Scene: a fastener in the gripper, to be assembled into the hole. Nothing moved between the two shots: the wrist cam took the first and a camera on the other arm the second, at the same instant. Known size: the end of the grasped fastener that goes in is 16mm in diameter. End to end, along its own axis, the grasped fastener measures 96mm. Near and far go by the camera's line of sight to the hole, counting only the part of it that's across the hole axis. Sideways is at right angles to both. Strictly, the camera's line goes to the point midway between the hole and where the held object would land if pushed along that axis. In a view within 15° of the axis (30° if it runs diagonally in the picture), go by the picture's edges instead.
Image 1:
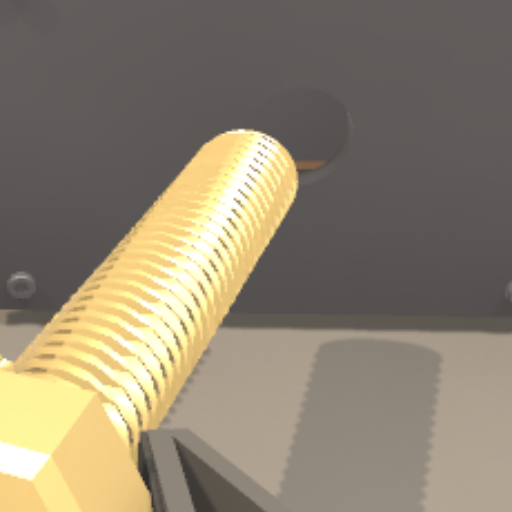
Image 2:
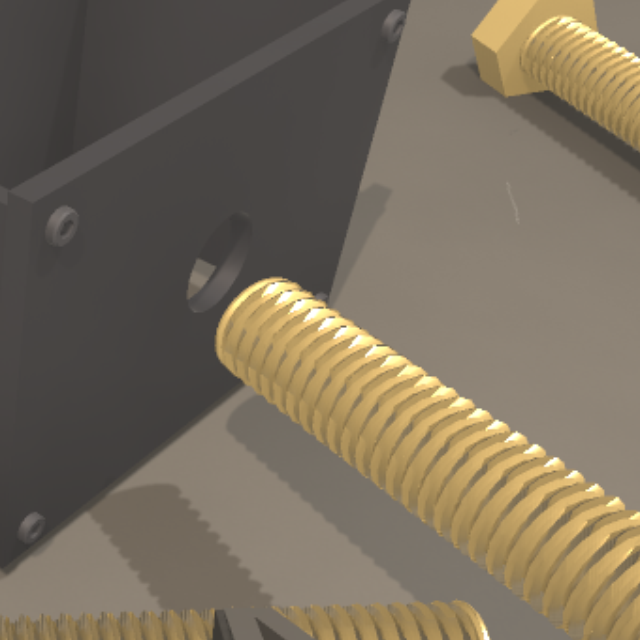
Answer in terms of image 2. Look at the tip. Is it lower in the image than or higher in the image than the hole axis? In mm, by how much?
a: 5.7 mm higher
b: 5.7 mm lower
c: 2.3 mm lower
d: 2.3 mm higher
b
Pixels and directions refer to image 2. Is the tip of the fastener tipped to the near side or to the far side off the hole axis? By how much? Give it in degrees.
20° to the far side
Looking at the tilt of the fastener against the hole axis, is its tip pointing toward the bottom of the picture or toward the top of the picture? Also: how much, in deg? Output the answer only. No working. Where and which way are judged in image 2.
7° up
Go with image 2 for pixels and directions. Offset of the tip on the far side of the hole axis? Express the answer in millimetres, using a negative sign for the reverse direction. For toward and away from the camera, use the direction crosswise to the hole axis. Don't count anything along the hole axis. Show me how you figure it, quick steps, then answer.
Image 2: tip at (256, 323), hole at (220, 263)
Image 1: tip at (245, 178), hole at (295, 138)
Let g be the gap along the axis, d the offset away from image 2's camera, and s the offset downward in image 2
s ≈ 5.7 mm
In image 2 it looks 8.8 mm out along the axis: 0.92 g + 0.4 d - 0.01 s = 8.8
In image 1 it looks 3.1 mm out along the axis: 0.45 g + 0.76 d + 0.46 s = 3.1
Solving: g = 12.6 mm, d = -6.8 mm
Answer: -6.8
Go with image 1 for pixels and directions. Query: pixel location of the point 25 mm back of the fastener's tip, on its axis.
(198, 241)
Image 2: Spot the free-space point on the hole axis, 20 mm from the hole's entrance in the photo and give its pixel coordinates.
(333, 315)
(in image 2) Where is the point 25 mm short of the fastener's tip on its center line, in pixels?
(372, 407)
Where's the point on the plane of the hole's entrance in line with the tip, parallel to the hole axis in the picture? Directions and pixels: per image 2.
(186, 289)
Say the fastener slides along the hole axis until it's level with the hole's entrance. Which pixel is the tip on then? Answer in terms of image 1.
(236, 142)
